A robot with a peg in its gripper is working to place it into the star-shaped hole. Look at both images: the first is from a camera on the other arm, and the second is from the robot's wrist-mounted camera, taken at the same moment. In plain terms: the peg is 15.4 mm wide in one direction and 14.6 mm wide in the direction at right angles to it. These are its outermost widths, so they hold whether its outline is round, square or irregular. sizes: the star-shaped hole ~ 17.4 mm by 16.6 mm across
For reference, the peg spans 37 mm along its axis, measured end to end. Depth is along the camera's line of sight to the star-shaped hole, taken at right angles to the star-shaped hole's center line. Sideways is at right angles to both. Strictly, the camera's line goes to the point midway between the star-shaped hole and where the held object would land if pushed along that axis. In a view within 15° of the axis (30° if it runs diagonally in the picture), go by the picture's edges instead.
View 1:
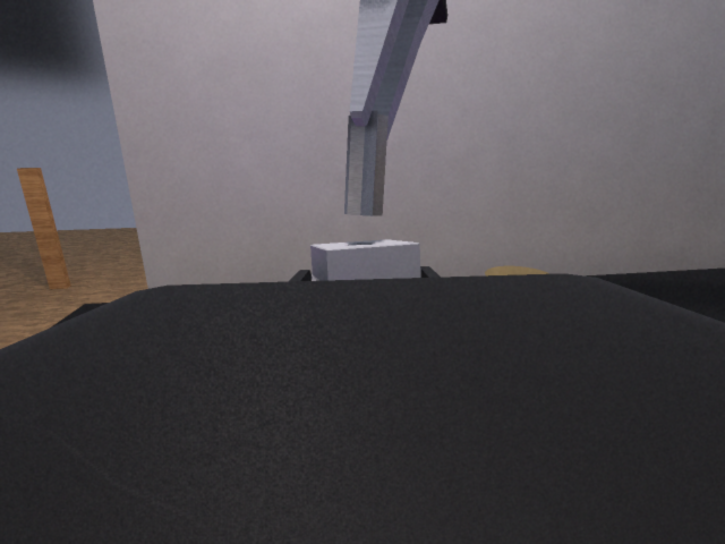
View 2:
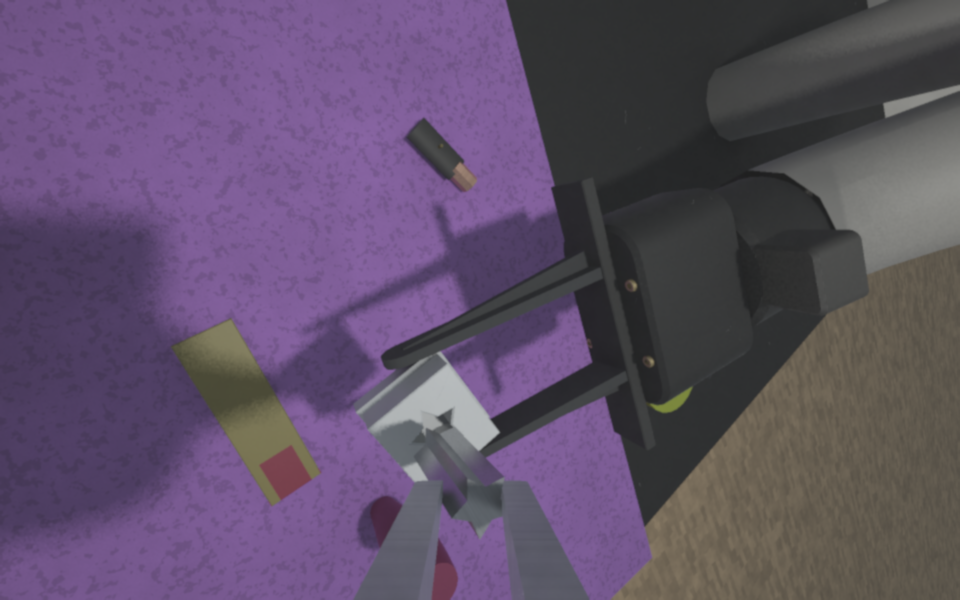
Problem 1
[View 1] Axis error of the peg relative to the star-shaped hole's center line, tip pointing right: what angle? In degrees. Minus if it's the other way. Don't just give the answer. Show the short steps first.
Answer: Tip at (362, 215)
30 mm back along its center line: (366, 135)
If it were straight, that would be at (358, 135)
The difference has a component of 8.0 px right
At about 2.64 px/mm, that's 8.0 / 2.64 = 3.0 mm
Its back end leans asin(3.0 / 30) = 6° that way, so its tip points left
So: -6
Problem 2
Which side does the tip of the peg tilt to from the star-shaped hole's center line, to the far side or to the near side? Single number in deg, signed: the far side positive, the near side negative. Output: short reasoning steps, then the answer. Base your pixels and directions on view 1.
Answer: If it were straight, the peg would be seen about 91° from end-on
It's seen about 88° from end-on
Its back end leans 91 - 88 = 3° to the near side, so its tip points to the far side
So: 3
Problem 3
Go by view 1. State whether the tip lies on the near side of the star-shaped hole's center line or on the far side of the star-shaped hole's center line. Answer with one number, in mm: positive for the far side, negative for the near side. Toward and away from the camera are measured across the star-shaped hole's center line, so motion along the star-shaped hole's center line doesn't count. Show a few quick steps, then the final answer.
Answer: View 1: tip at (362, 215), star-shaped hole at (360, 243)
View 2: tip at (438, 447), star-shaped hole at (437, 431)
Let g be the gap along the axis, d the offset away from view 1's camera, and s the offset to the right in view 1
s ≈ 1.0 mm
In view 1 it looks 11.1 mm out along the axis: 1.0 g + 0.06 d = 11.1
In view 2 it looks -2.6 mm across the axis (right is positive): -0.98 d + 0.2 s = -2.6
Solving: g = 10.9 mm, d = 2.9 mm
So: 2.9
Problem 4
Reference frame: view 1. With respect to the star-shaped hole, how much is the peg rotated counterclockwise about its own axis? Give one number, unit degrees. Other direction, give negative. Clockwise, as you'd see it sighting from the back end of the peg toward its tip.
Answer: -8
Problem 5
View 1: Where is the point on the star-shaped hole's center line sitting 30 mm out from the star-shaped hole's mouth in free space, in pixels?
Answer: (356, 164)
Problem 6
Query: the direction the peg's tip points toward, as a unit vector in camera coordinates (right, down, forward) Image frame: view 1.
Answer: [-0.05, 0.99, 0.16]
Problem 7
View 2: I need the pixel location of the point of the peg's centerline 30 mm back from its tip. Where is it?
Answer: (472, 491)
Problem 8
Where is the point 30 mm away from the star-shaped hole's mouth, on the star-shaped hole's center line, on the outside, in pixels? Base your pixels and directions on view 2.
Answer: (468, 478)
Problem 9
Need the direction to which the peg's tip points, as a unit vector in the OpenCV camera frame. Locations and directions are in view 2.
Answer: [-0.36, -0.03, 0.93]
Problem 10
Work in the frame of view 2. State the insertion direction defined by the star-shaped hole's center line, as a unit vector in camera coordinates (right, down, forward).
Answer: [-0.35, -0.14, 0.93]
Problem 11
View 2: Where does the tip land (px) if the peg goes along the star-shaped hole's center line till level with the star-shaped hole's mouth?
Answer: (428, 432)
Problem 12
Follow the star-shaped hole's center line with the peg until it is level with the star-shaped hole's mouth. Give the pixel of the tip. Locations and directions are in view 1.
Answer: (363, 243)
